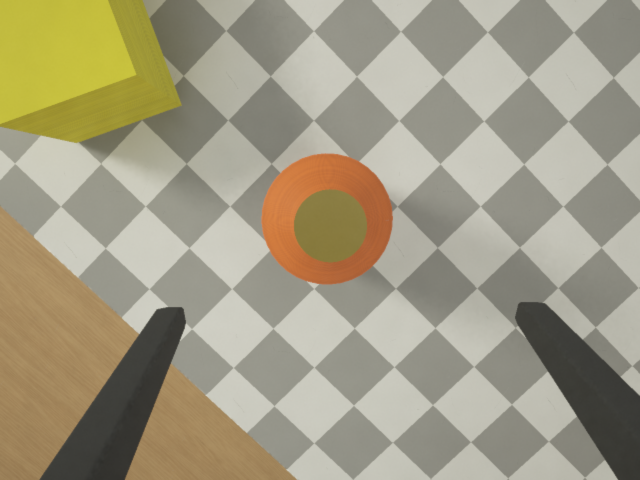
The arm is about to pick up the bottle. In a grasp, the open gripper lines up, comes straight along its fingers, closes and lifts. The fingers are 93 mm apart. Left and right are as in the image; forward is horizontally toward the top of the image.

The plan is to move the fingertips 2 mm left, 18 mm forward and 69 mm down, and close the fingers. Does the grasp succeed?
Yes

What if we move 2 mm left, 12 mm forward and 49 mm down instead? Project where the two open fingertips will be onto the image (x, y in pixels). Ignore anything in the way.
[216, 250] and [453, 247]

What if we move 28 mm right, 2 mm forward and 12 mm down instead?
[288, 296] and [588, 292]

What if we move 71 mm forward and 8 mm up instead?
[165, 41] and [545, 38]

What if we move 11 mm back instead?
[186, 353] and [514, 348]
